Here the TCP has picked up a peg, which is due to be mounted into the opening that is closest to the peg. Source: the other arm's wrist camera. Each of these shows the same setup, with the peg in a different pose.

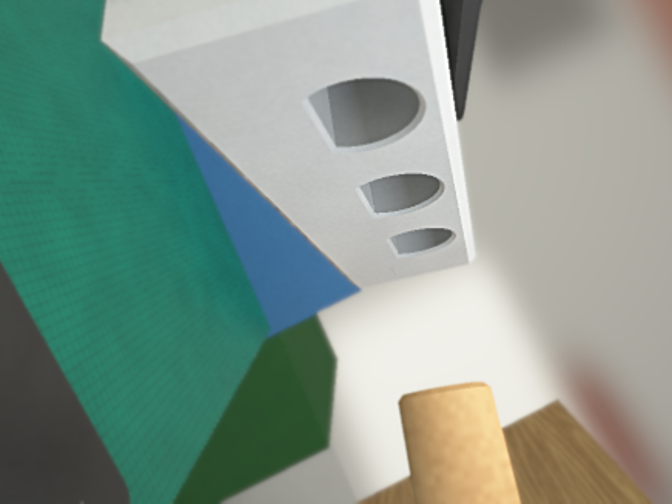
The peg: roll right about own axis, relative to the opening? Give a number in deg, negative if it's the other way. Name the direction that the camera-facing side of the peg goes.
0

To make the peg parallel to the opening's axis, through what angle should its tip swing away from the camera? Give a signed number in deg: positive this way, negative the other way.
0
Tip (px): (434, 391)
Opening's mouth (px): (394, 197)

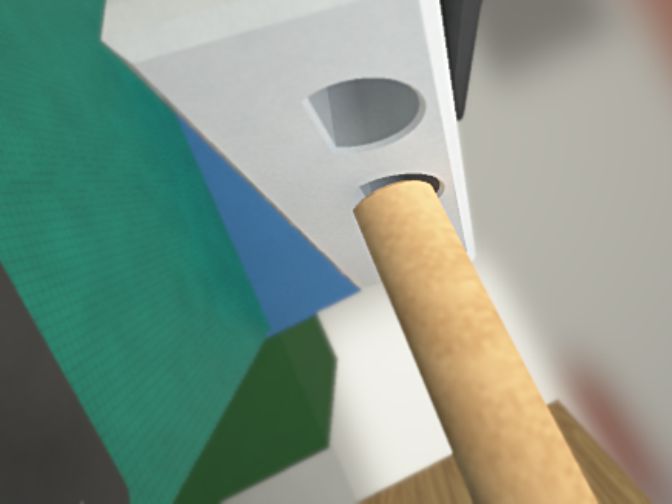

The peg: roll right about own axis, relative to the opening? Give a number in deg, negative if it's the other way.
-10

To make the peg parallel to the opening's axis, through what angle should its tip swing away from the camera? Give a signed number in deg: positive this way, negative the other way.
-3
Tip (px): (388, 205)
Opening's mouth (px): (394, 197)
